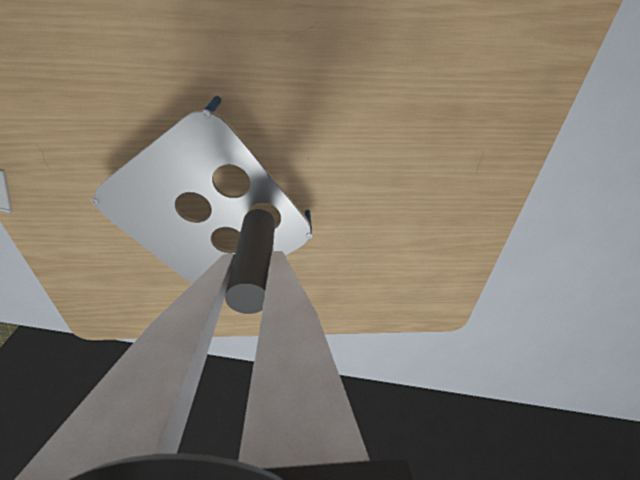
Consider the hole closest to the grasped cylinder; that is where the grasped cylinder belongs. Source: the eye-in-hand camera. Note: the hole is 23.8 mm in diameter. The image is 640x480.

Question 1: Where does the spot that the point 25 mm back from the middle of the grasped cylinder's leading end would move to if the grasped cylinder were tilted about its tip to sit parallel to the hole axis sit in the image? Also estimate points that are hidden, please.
[255, 246]
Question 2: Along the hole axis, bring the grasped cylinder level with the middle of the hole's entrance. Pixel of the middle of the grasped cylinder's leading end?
[260, 215]
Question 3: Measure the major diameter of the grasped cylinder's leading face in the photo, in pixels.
33
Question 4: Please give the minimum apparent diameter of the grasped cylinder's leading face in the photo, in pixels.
27
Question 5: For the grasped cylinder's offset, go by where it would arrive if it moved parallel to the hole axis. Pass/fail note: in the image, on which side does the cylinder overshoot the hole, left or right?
Left
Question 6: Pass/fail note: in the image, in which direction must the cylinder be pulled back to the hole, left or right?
Right
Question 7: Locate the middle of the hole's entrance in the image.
[264, 217]
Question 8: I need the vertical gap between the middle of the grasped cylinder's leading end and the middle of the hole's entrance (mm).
9
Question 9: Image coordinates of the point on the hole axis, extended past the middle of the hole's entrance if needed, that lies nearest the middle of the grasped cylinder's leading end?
[263, 225]
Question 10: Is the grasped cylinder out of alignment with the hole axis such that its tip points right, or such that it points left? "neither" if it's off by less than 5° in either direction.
neither
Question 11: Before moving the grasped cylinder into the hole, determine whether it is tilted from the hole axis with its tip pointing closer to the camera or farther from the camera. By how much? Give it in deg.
0.0°
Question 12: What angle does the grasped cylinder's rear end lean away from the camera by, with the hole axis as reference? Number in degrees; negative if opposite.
0.0
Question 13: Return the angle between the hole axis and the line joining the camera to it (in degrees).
32.9
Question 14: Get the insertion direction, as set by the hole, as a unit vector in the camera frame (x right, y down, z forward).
[-0.05, -0.59, 0.81]
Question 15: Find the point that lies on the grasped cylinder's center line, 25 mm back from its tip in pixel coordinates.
[255, 246]
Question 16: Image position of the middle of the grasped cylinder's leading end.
[259, 222]
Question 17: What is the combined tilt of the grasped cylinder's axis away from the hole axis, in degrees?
0.0
